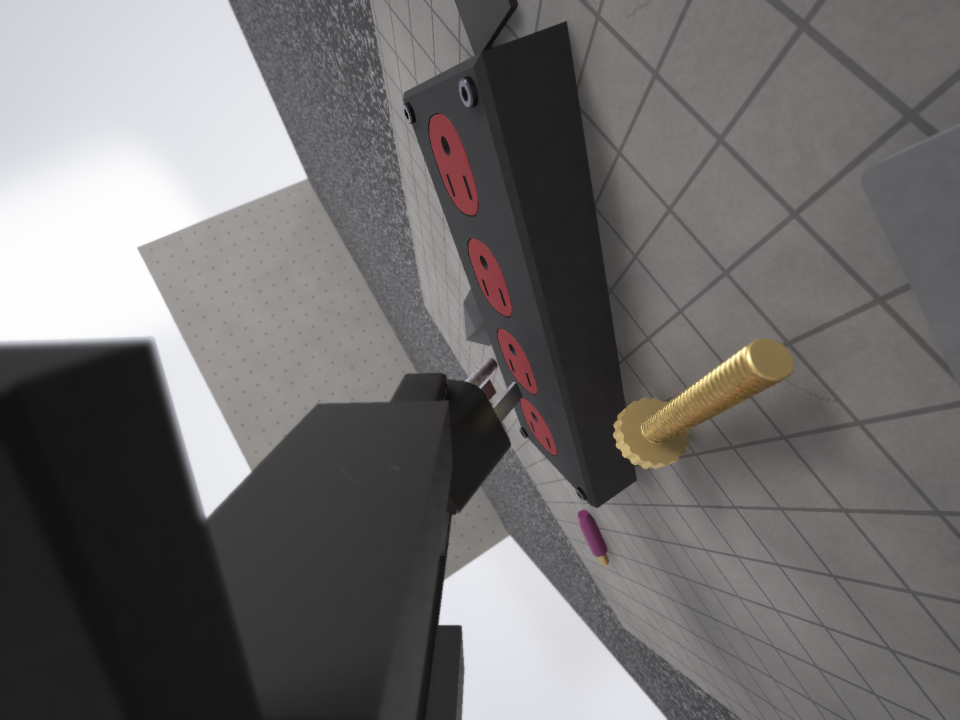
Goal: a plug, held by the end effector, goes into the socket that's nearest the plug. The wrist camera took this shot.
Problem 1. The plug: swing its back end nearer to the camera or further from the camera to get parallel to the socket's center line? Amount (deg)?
further, 20.4°

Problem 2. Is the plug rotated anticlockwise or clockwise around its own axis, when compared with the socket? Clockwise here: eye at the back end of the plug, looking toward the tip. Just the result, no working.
anticlockwise

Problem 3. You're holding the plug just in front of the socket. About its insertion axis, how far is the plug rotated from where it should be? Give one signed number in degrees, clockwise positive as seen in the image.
-8.1°

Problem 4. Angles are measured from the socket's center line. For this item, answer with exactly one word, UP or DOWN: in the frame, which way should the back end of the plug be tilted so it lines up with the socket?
UP

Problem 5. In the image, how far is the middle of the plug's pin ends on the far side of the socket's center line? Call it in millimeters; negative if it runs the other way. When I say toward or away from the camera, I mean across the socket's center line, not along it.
-9.2

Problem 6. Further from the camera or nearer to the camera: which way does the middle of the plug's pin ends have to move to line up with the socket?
further
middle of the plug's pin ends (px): (499, 375)
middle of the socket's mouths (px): (516, 362)
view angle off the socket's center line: 73.6°
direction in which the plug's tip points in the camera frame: [0.59, -0.60, 0.54]
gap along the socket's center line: 10.5 mm
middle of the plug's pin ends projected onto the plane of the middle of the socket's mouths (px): (524, 361)
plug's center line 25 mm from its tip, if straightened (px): (436, 411)
